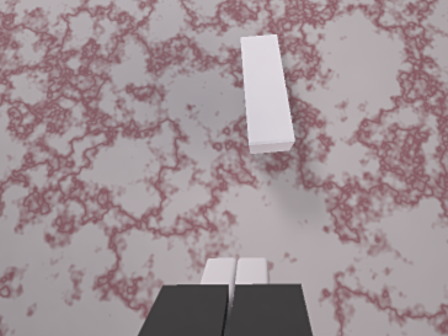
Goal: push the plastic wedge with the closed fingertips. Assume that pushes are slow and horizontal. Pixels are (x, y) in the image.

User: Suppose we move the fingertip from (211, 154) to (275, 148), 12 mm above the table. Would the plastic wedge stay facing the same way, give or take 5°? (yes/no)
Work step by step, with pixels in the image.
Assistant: In the image, it goes mostly right.
The center of mass is at (266, 104).
The push's line passes below the center of mass.
Pushing right, below the center of mass, turns it counterclockwise.
Answer: no
